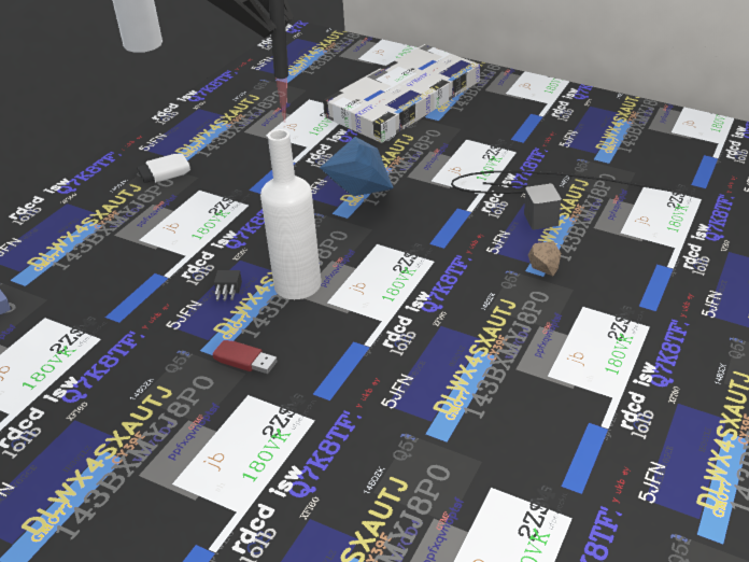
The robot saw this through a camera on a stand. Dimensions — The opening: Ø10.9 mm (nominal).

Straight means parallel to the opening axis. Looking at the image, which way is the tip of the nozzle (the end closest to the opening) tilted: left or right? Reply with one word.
left

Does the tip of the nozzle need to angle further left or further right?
Further right

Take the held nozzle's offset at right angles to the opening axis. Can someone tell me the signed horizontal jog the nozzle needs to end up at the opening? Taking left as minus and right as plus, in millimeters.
-4.8 mm

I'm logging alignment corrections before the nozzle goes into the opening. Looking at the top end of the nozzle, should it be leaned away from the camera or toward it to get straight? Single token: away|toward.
toward

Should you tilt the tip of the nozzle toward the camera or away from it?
away

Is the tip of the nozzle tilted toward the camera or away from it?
toward
